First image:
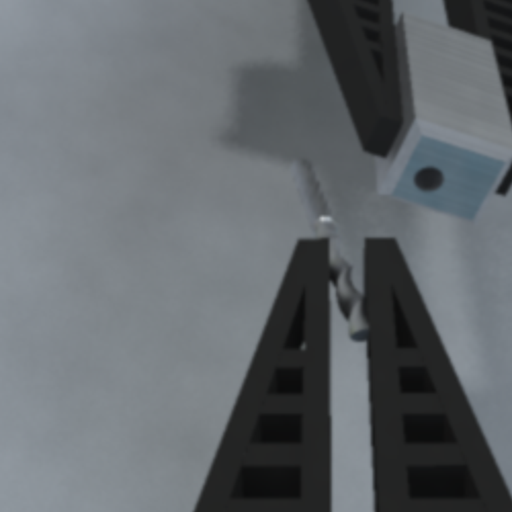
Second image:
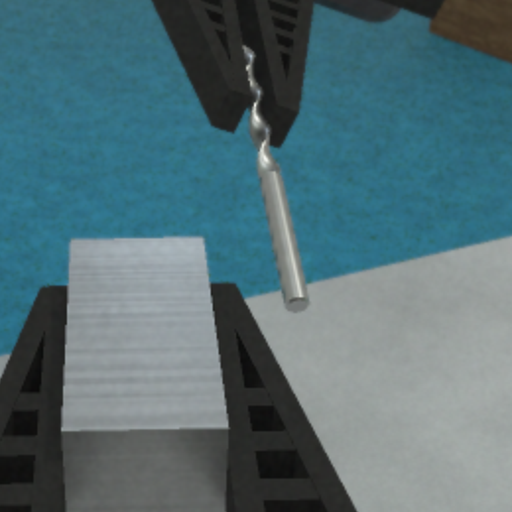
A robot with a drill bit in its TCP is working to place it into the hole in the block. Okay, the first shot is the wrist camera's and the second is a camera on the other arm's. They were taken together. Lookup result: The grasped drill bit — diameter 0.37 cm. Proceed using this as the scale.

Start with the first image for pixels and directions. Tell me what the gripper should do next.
Tilt the drill bit's tail end 9.5° to the left and 14.2° further from the camera, pivoting on its leading end. Move the drill bit 20 mm to the right and 4 mm further from the camera. Then slide it straight in.
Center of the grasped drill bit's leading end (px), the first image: (301, 168)
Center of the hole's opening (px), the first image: (428, 179)
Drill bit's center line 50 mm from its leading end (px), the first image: (356, 311)
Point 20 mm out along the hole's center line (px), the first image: (439, 258)
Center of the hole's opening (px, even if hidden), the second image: (157, 285)
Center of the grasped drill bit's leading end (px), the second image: (297, 306)
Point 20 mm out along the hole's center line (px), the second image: (152, 209)
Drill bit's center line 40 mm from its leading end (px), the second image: (256, 112)
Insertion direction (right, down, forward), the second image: [0.01, 0.52, -0.85]
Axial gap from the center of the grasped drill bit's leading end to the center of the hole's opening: 1 mm
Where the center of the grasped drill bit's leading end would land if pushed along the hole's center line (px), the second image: (298, 309)
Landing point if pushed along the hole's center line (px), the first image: (301, 165)
